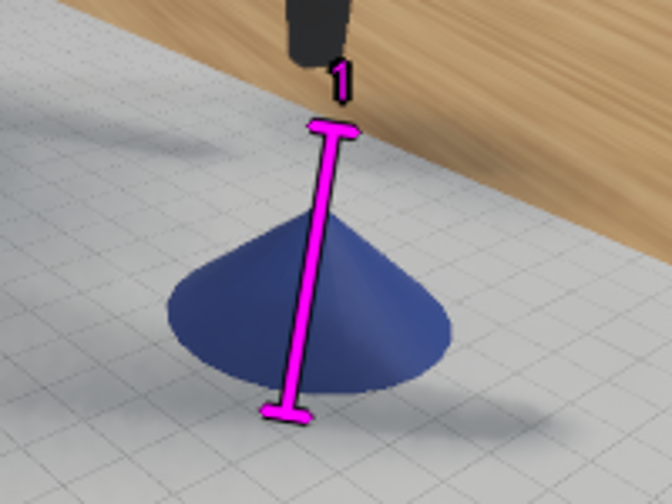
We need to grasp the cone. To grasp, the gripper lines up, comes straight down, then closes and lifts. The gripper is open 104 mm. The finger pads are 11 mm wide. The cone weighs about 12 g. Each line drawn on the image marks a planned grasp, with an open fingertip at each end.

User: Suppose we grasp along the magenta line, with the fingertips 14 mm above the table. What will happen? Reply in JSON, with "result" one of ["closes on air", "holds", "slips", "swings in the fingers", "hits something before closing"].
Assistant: {"result": "slips"}
